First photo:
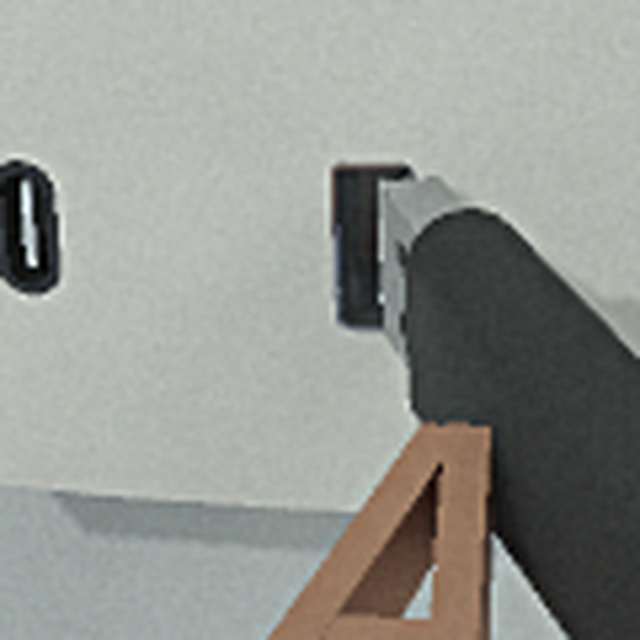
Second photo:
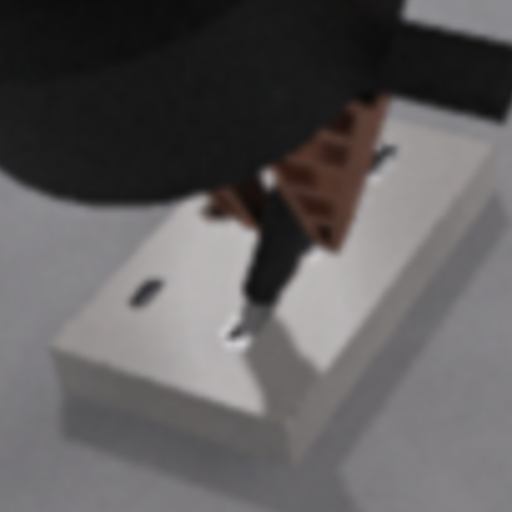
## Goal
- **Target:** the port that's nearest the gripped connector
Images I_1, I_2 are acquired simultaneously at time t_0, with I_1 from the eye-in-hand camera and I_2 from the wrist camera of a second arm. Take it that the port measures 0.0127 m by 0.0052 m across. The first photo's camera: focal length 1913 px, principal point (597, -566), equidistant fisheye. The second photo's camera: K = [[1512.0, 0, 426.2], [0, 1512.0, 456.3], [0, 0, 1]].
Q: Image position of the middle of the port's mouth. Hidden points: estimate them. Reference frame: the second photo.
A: (246, 324)
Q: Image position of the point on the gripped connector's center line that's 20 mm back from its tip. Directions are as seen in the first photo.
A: (502, 372)
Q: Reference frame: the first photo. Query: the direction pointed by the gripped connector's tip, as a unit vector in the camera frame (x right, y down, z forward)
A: [-0.36, 0.04, 0.93]
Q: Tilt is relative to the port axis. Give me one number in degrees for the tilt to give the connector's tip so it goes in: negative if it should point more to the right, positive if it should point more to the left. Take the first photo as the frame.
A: -20°
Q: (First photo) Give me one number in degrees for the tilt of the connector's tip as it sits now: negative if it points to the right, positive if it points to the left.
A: +20°
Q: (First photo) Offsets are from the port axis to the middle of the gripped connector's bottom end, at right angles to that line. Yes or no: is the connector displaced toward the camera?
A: Yes
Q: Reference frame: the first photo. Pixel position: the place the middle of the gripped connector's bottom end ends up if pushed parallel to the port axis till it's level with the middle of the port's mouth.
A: (415, 243)
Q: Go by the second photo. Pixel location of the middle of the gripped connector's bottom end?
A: (257, 317)
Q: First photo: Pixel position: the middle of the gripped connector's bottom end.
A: (411, 256)
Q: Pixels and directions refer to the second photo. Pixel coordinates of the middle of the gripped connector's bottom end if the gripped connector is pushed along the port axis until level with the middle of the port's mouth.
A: (258, 326)
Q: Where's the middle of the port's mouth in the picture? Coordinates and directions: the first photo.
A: (375, 249)
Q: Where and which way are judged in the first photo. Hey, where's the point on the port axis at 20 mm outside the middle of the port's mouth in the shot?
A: (339, 375)
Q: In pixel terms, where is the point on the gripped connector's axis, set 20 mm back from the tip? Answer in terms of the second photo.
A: (277, 256)
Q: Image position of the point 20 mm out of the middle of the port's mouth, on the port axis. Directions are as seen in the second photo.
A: (233, 251)
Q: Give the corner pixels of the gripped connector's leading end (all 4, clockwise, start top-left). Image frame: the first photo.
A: (377, 181), (440, 174), (445, 328), (383, 336)
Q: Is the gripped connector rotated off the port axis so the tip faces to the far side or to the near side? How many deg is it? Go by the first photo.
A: 7 deg to the far side
